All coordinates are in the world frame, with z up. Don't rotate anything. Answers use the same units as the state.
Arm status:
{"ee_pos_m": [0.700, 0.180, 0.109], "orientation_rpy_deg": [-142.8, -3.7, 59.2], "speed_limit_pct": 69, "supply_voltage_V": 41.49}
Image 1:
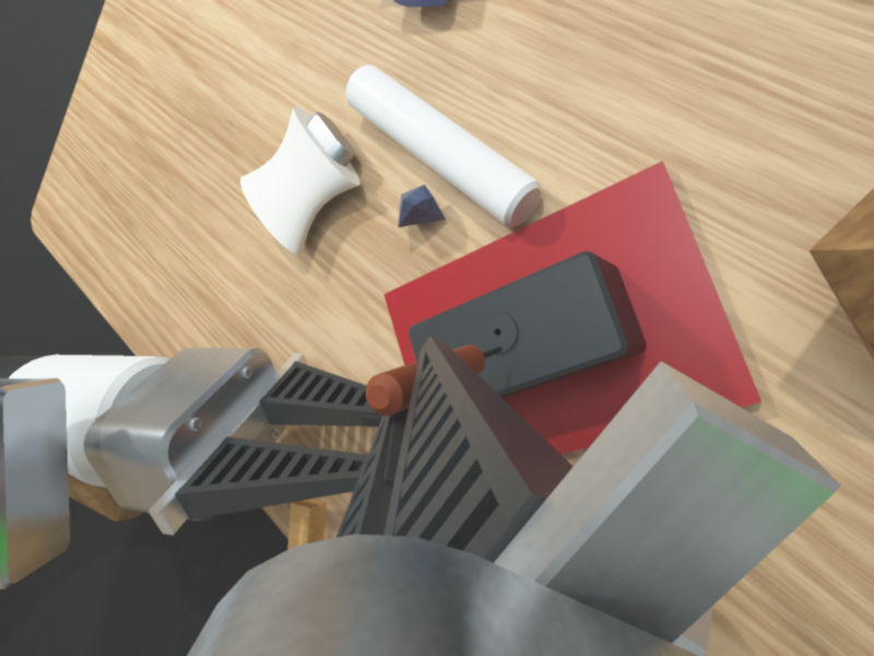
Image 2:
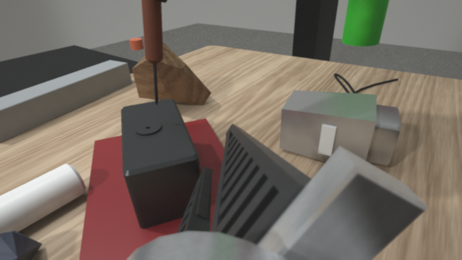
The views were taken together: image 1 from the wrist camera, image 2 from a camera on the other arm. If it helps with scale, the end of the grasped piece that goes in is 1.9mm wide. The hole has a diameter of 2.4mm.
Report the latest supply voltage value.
41.49 V
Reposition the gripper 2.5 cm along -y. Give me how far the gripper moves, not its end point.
[0.000, -0.025, 0.000]
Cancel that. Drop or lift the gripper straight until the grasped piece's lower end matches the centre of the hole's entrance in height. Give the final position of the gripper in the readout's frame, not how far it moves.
[0.700, 0.180, 0.099]
